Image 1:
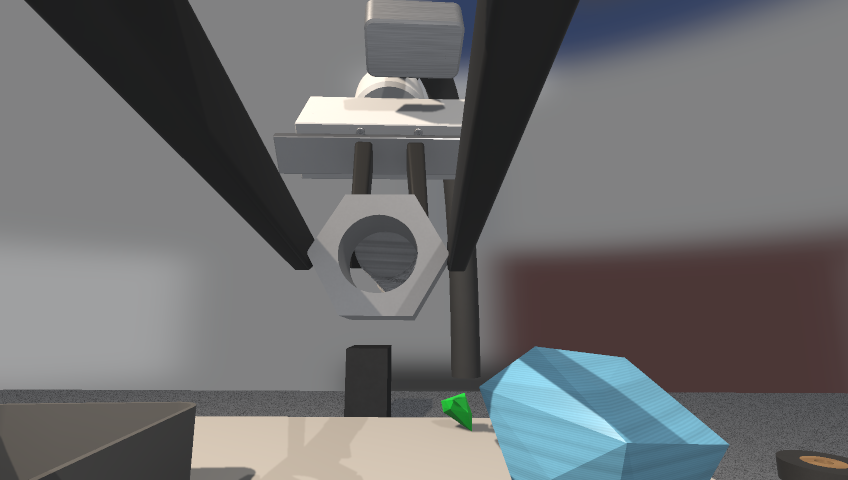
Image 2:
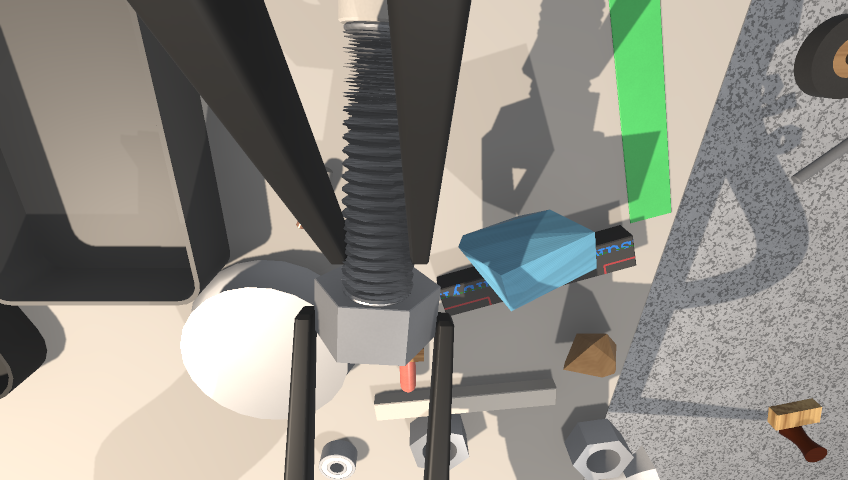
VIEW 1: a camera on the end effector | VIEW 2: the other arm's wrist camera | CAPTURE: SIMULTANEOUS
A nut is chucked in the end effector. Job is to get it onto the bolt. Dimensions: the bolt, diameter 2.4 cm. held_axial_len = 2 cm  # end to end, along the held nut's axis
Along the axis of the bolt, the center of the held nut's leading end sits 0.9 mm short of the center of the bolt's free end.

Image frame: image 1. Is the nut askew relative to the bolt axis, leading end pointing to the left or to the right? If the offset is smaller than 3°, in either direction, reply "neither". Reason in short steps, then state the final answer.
Leading end at (384,265)
20 mm back along its center line: (377,253)
If it were straight, that would be at (378,255)
The difference has a component of 0.9 px to the left
At about 3.22 px/mm, that's 0.9 / 3.22 = 0.3 mm
Its tail end leans asin(0.3 / 20) = 1° that way, so its leading end points to the right
Final answer: neither

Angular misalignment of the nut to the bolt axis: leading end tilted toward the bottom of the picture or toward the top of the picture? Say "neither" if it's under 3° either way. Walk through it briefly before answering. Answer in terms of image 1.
Leading end at (384,265)
20 mm back along its center line: (377,253)
If it were straight, that would be at (378,255)
The difference has a component of 2.0 px toward the top of the picture
At about 3.17 px/mm, that's 2.0 / 3.17 = 0.6 mm
Its tail end leans asin(0.6 / 20) = 2° that way, so its leading end points toward the bottom of the picture
Final answer: neither

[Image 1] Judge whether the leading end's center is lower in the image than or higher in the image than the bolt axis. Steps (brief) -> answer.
Leading end at (384,265), bolt at (385,245)
Gap along the axis ≈ 0.9 mm
Pushed straight on, it lands at (384,265)
Its miss has a component of 20.3 px toward the bottom of the picture
Scale that way ≈ 2.73 px/mm
Offset = 20.3 / 2.73 = 7.4 mm
Final answer: Lower
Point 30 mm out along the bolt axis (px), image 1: (377,224)
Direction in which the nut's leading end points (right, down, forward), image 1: [0.01, 0.24, 0.97]
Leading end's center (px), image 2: (378,282)
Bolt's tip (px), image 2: (377,289)
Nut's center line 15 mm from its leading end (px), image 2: (376,319)
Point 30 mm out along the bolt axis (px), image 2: (374,363)
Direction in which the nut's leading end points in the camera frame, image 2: [0.09, -0.94, -0.33]
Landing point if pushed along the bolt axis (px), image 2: (378,279)
